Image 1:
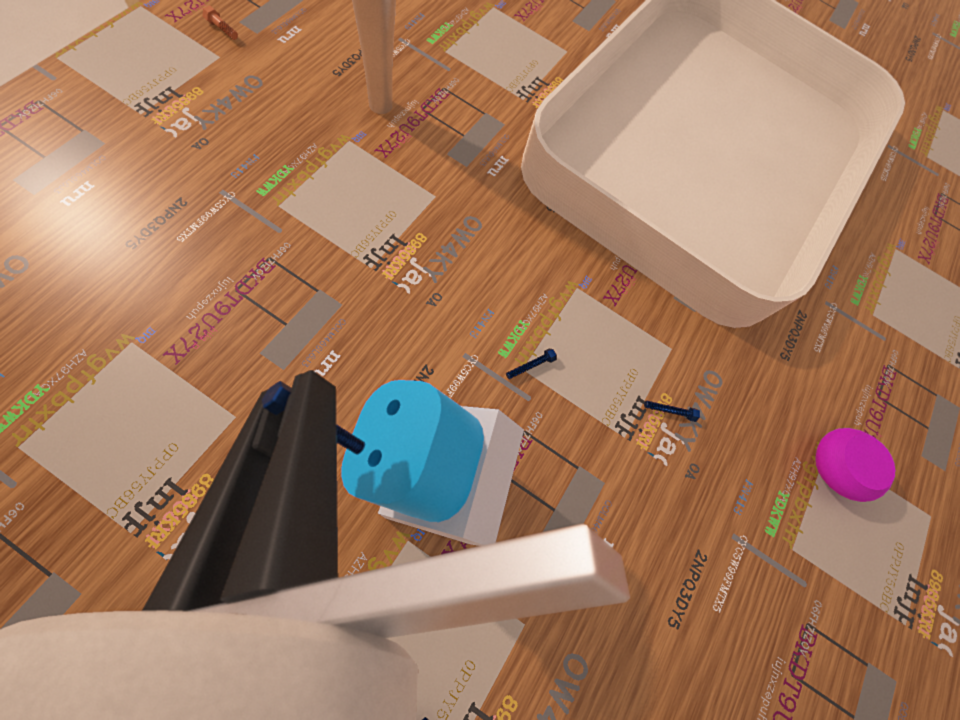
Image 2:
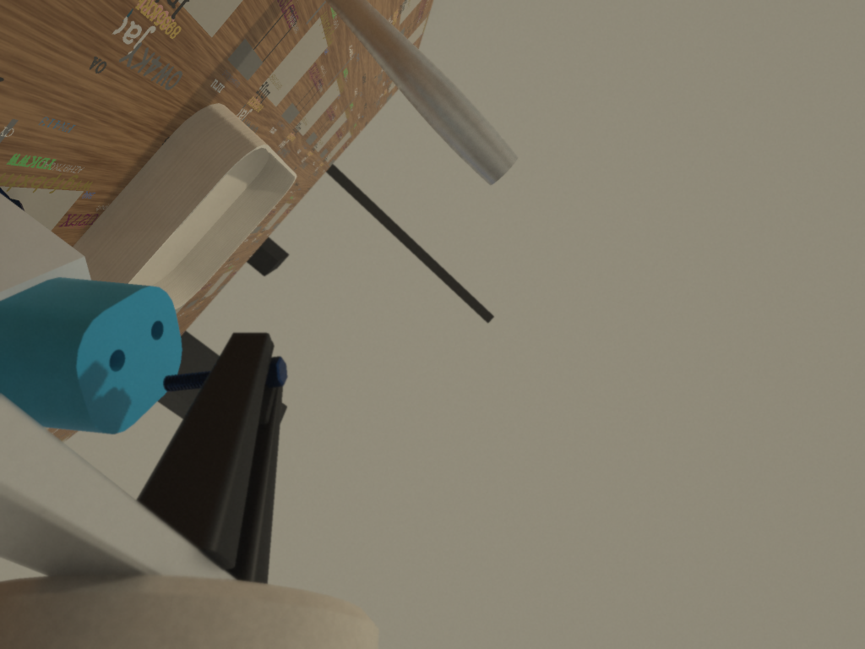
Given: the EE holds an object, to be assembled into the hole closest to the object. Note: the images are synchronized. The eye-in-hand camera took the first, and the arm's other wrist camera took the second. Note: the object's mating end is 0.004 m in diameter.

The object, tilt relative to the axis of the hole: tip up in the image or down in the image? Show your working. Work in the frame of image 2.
Tip at (167, 383)
20 mm back along its center line: (252, 374)
If it were straight, that would be at (251, 392)
The difference has a component of 17.7 px up in the image
At about 4.32 px/mm, that's 17.7 / 4.32 = 4.1 mm
Its back end leans asin(4.1 / 20) = 12° that way, so its tip points down in the image
=> down

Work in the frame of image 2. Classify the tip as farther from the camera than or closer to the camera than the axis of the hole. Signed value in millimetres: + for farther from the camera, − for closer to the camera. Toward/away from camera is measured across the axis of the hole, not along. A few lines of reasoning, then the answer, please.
Image 2: tip at (167, 383), hole at (117, 360)
Image 1: tip at (360, 448), hole at (374, 458)
Let g be the gap along the axis, d the offset away from image 2's camera, and s the offset downward in image 2
s ≈ 4.1 mm
In image 2 it looks 10.5 mm out along the axis: 0.82 g + 0.58 d - 0.01 s = 10.5
In image 1 it looks -0.8 mm across the axis (down is positive): -0.89 d + 0.45 s = -0.8
Solving: g = 10.8 mm, d = 3.0 mm
=> 3.0

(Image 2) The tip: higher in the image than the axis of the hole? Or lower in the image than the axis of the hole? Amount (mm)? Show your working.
Tip at (167, 383), hole at (117, 360)
Gap along the axis ≈ 10.9 mm
Pushed straight in, it lands at (122, 379)
Its miss has a component of 18.1 px down in the image
Scale that way ≈ 4.36 px/mm
Offset = 18.1 / 4.36 = 4.2 mm
=> lower, 4.2 mm
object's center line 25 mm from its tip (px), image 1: (279, 398)
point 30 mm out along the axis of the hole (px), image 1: (289, 419)
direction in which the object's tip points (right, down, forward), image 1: [0.59, 0.56, 0.58]
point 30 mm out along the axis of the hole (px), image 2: (244, 373)
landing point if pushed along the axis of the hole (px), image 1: (387, 460)

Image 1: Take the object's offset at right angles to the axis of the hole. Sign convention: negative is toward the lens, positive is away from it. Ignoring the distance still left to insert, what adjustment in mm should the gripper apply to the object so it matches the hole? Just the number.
5.0

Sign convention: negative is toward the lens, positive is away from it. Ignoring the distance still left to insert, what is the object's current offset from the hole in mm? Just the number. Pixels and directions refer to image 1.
-5.0
